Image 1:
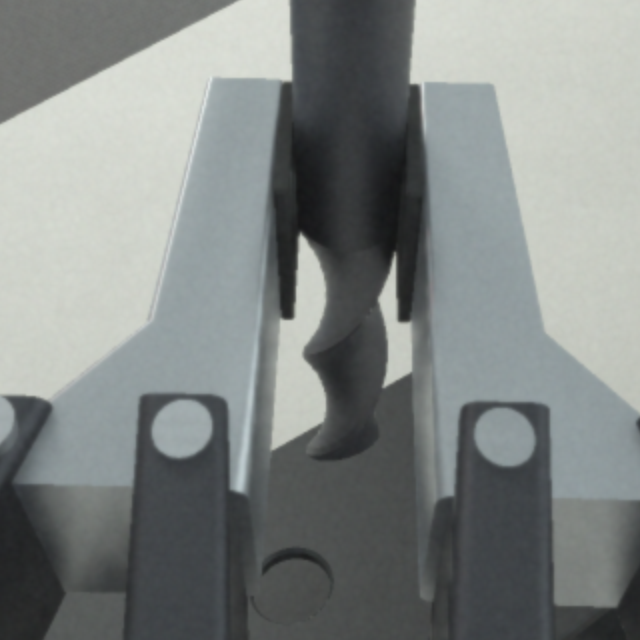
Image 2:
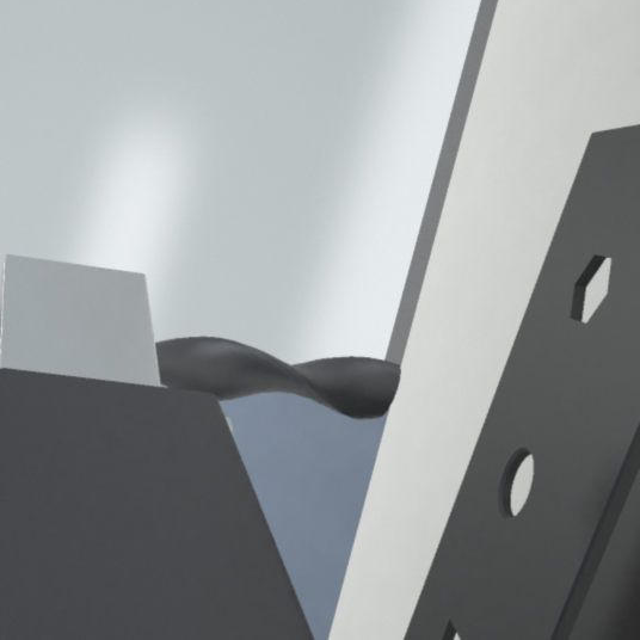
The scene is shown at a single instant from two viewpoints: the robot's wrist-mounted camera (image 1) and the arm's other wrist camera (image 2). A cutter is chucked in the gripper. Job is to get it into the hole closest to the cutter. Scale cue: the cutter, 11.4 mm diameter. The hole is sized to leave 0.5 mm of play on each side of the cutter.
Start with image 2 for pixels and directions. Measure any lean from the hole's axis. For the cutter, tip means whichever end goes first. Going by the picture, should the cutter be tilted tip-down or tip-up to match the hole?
tip-down
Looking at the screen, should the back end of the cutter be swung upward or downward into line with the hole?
upward
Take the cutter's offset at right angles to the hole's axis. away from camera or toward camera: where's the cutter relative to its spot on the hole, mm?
toward camera, 6.0 mm
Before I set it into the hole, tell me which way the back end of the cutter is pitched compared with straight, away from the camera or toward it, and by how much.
Toward the camera by 18°
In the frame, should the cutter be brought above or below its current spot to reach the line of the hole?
Below
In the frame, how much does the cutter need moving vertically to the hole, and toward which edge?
9.4 mm, toward the bottom edge
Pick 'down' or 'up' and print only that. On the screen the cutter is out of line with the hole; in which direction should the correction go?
down
